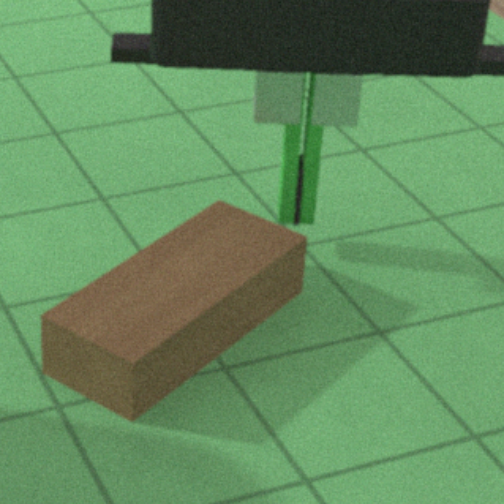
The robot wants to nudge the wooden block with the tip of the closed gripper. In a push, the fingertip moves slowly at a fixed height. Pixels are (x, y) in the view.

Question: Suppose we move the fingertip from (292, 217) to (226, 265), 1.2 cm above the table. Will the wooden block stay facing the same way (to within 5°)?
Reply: Yes.
